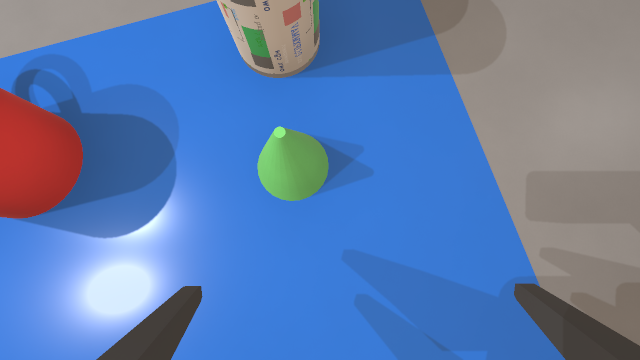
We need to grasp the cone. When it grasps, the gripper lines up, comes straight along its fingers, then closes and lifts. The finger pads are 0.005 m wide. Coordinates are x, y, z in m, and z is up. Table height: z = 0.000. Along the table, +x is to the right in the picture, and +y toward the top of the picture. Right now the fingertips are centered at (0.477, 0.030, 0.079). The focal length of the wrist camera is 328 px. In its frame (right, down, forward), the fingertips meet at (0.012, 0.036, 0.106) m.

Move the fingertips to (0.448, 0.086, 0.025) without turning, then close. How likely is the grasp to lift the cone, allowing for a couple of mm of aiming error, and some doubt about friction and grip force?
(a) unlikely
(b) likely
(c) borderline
c

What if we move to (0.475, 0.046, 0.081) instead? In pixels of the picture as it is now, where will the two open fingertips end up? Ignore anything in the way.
(195, 240) and (503, 237)

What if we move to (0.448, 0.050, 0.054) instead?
(155, 231) and (400, 229)

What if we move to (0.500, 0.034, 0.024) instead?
(288, 268) and (495, 267)
